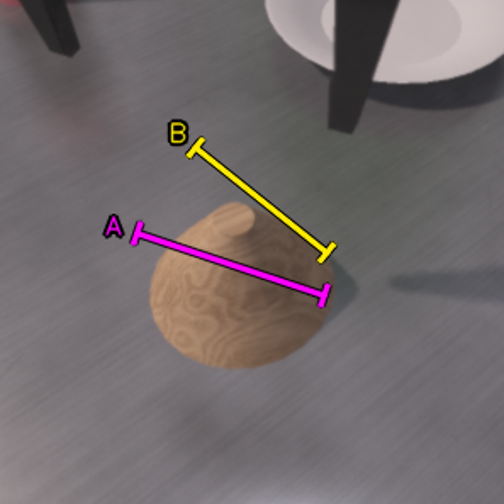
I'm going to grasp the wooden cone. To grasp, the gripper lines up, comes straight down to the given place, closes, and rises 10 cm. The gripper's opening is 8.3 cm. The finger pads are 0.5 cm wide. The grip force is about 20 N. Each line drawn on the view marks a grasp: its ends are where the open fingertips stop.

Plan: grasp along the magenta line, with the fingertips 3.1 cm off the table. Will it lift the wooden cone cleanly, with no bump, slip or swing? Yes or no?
No
